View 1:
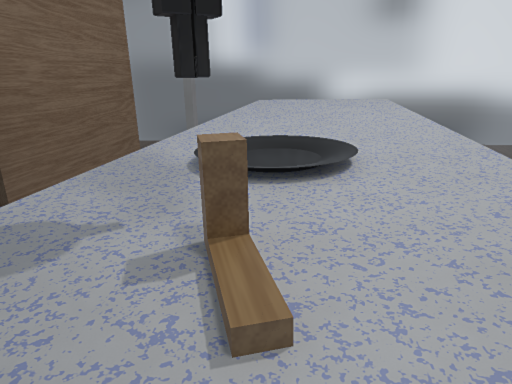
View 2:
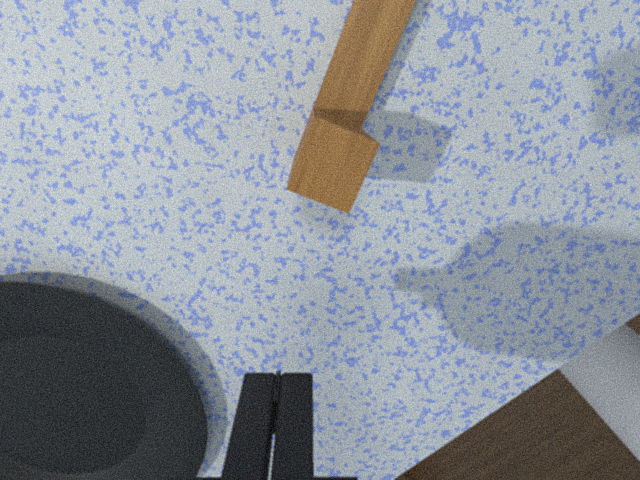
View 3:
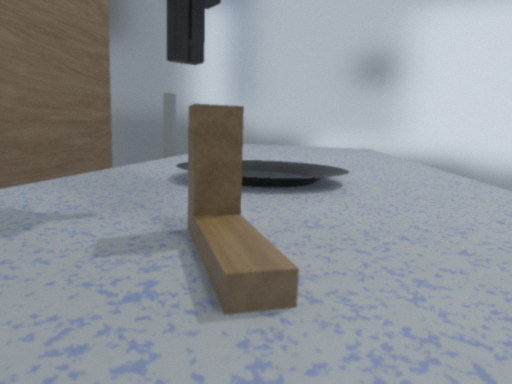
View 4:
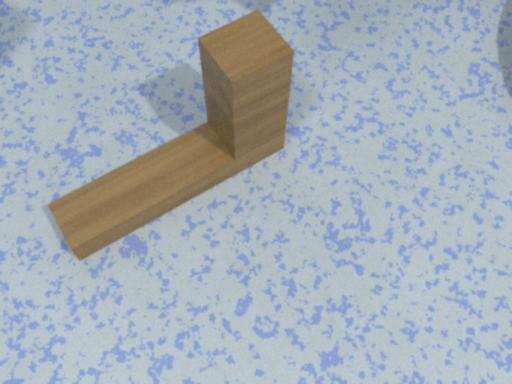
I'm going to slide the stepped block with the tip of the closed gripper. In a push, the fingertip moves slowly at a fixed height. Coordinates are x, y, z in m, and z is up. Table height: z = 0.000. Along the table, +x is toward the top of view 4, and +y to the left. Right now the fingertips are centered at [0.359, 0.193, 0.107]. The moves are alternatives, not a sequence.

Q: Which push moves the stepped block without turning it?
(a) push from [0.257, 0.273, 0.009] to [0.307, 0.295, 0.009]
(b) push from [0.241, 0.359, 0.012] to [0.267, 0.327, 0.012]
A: (b)
